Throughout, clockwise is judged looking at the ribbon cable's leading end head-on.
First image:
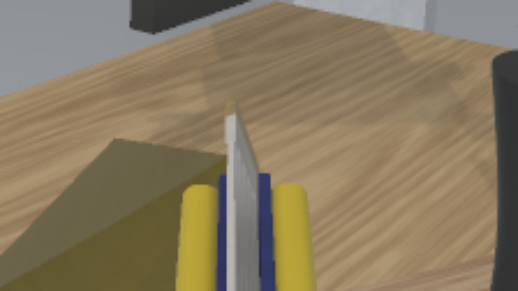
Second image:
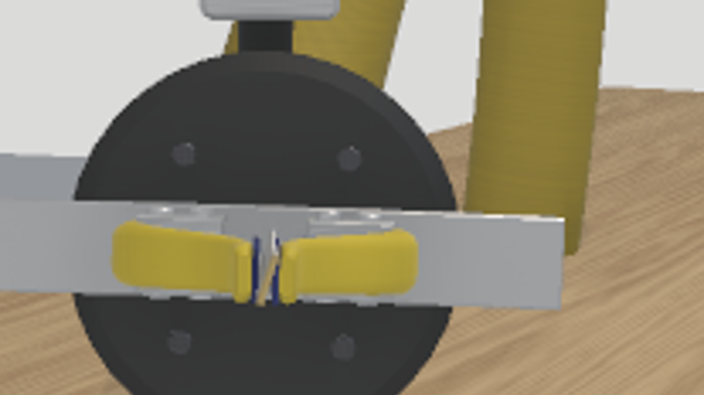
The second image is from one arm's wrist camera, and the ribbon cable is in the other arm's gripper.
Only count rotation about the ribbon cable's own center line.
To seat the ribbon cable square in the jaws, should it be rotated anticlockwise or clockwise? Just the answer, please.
anticlockwise
